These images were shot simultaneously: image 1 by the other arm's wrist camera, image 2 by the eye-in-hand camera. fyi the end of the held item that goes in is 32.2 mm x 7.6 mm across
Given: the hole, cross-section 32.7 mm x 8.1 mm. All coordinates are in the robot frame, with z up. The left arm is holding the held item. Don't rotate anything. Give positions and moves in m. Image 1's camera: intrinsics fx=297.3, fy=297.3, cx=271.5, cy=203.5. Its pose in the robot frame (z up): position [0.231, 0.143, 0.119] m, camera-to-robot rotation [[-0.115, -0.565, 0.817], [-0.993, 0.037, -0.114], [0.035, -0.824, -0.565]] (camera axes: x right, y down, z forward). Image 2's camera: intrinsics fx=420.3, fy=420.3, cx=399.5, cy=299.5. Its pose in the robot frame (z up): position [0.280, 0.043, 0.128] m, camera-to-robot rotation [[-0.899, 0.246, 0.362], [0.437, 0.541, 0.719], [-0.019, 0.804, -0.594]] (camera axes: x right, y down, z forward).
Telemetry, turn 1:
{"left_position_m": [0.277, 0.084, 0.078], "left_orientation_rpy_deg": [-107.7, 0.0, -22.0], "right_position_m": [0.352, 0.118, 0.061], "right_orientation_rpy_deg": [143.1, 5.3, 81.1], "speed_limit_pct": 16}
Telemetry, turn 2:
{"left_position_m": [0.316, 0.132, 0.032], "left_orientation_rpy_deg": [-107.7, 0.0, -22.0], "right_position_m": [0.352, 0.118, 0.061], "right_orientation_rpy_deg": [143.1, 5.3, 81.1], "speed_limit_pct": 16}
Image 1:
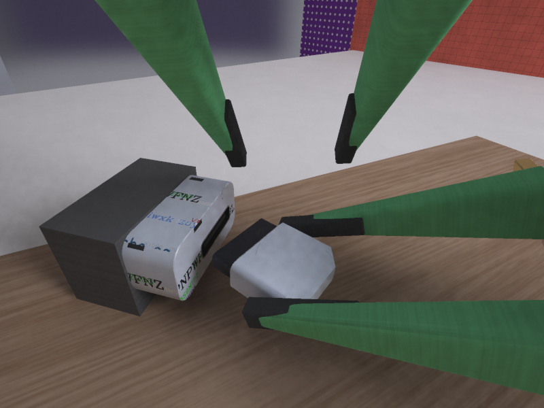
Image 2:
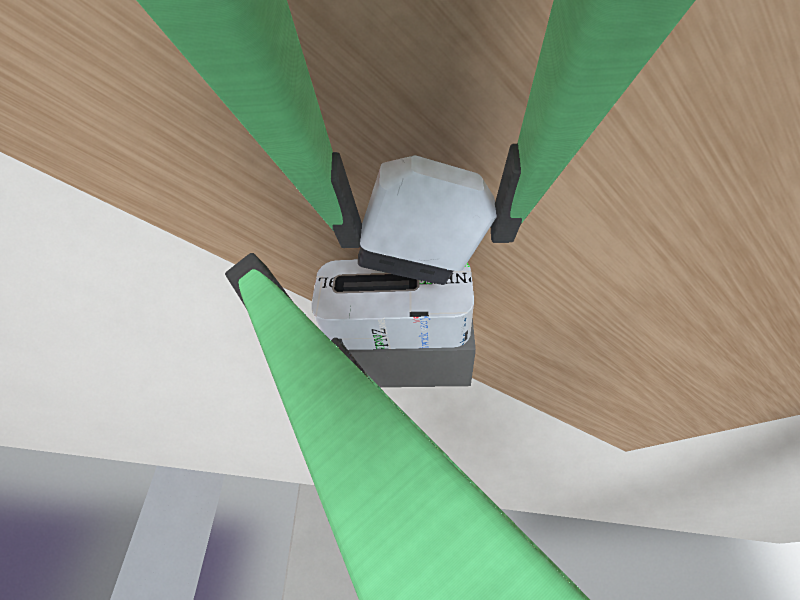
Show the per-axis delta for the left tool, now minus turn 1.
[0.039, 0.048, -0.046]
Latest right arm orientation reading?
[143.1, 5.3, 81.1]
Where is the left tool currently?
[0.316, 0.132, 0.032]
